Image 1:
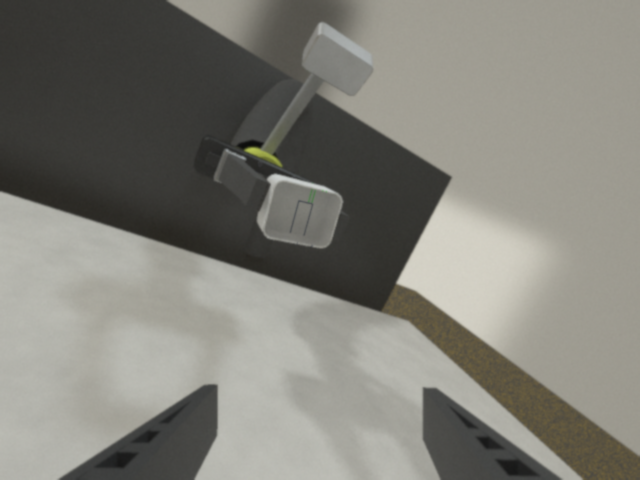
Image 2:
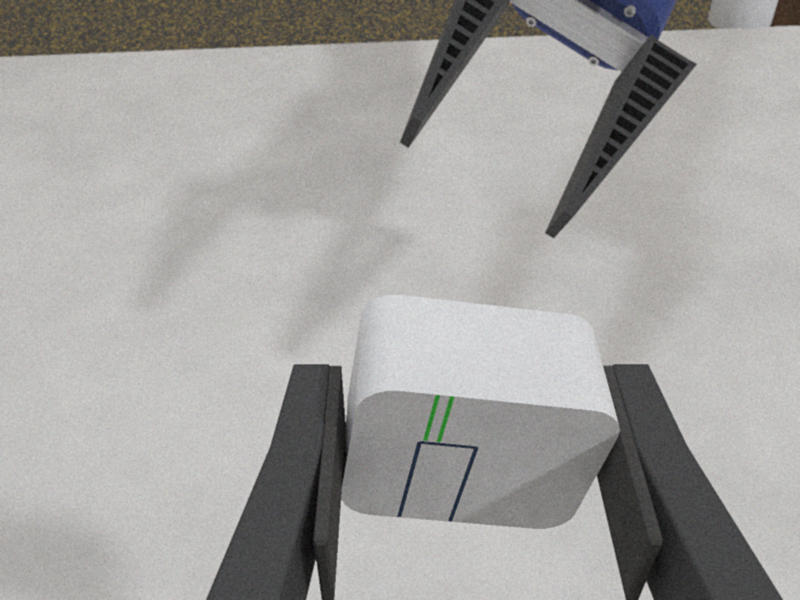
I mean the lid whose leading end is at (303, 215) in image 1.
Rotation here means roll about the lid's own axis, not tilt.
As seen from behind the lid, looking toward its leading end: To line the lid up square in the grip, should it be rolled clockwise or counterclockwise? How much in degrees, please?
counterclockwise, 9°
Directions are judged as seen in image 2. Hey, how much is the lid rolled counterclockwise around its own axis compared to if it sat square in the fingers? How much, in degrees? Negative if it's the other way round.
-9
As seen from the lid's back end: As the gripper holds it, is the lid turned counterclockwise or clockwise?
clockwise
